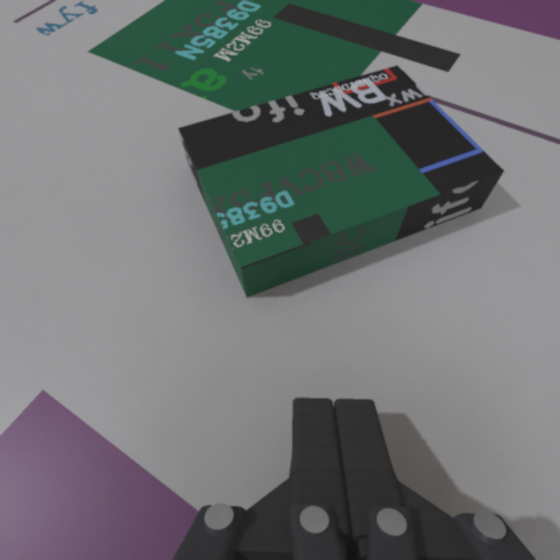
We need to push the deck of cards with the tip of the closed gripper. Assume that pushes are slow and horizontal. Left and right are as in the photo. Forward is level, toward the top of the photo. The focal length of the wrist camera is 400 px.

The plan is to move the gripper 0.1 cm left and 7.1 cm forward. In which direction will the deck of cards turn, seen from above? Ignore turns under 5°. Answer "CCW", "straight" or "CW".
CW
